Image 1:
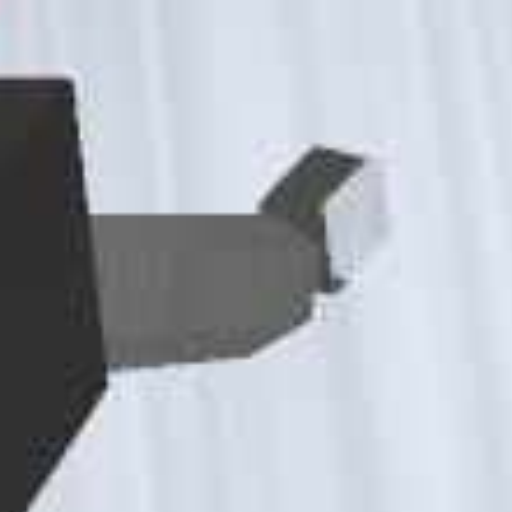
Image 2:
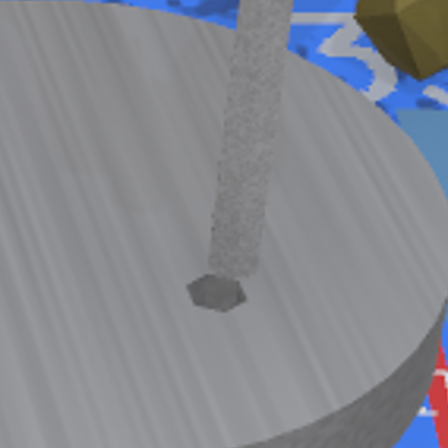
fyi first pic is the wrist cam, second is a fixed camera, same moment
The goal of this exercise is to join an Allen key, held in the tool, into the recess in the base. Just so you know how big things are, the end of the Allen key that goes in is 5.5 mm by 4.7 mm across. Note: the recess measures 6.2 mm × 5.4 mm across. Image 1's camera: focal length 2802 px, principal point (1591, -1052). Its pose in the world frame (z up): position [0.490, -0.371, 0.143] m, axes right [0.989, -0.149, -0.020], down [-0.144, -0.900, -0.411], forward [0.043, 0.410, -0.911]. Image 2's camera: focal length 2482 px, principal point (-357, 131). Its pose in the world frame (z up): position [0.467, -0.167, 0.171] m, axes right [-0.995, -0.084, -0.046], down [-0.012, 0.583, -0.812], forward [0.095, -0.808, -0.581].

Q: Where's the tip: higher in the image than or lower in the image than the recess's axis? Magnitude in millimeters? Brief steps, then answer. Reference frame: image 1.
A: Tip at (264, 284), recess at (324, 219)
Gap along the axis ≈ 1.8 mm
Pushed straight in, it lands at (283, 283)
Its miss has a component of 63.3 px toward the bottom of the picture
Scale that way ≈ 25.96 px/mm
Offset = 63.3 / 25.96 = 2.4 mm
So: 2.4 mm lower

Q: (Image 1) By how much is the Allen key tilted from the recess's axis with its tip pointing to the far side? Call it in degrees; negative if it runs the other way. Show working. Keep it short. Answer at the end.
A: If it were straight, the Allen key would be seen about 24° from end-on
It's seen about 25° from end-on
Its rear end leans 25 - 24 = 1° to the far side, so its tip points to the near side
So: -1

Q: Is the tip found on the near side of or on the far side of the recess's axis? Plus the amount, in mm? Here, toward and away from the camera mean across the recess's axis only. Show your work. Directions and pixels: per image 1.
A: Image 1: tip at (264, 284), recess at (324, 219)
Image 2: tip at (232, 264), recess at (216, 292)
Let g be the gap along the axis, d the offset away from image 1's camera, and s the offset downward in image 1
s ≈ 2.4 mm
In image 1 it looks 1.9 mm out along the axis: 0.4 g + 0.92 d - 0.02 s = 1.9
In image 2 it looks 3.0 mm out along the axis: 0.78 g + 0.03 d + 0.63 s = 3.0
Solving: g = 1.9 mm, d = 1.3 mm
So: 1.3 mm to the far side

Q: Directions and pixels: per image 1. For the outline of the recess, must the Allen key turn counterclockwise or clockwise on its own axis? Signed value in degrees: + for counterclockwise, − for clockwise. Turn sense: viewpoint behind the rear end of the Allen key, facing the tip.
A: 18

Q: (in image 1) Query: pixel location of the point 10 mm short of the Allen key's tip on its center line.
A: (146, 291)

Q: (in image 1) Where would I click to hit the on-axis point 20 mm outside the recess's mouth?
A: (88, 220)

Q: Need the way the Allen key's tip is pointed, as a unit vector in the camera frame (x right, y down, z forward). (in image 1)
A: [0.03, 0.41, 0.91]

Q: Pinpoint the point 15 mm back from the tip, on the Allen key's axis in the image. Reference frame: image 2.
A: (248, 142)

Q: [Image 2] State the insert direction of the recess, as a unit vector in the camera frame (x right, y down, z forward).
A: [0.05, 0.81, 0.58]

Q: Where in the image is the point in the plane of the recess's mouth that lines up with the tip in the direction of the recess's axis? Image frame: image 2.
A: (230, 278)
